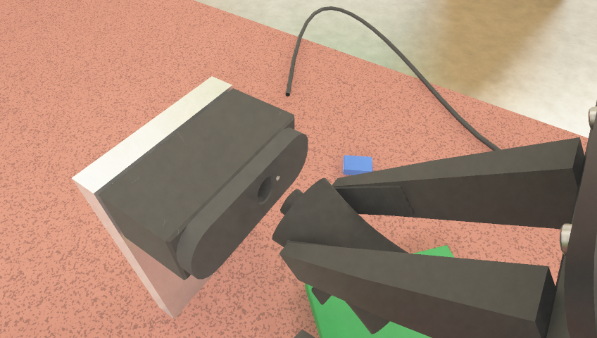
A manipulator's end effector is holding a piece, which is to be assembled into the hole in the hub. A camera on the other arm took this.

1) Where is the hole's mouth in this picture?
[265, 190]
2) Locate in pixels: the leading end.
[288, 199]
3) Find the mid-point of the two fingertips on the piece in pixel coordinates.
[316, 225]
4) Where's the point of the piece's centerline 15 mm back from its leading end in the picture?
[319, 227]
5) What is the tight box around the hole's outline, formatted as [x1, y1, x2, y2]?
[258, 177, 272, 203]
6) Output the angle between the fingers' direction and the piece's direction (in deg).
49
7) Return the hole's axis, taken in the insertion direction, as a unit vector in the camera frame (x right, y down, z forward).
[-0.83, -0.41, 0.38]
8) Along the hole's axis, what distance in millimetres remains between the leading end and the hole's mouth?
11.3 mm
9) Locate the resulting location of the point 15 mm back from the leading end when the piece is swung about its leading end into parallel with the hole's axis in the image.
[324, 219]
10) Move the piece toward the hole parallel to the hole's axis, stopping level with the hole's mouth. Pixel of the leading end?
[264, 186]
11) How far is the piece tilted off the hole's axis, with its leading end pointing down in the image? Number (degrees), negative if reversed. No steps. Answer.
-13
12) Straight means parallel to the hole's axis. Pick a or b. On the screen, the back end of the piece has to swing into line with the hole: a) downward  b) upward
b
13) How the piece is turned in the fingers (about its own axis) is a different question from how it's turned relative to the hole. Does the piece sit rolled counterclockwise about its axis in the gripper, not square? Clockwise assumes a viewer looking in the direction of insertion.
no
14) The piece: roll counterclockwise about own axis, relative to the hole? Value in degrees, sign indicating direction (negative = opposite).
-17
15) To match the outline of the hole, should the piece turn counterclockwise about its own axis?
yes
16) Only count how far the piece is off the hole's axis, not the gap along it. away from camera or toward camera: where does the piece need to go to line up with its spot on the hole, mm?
away from camera, 3.3 mm
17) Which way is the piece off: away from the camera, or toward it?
toward
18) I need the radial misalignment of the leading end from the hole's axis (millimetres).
3.5
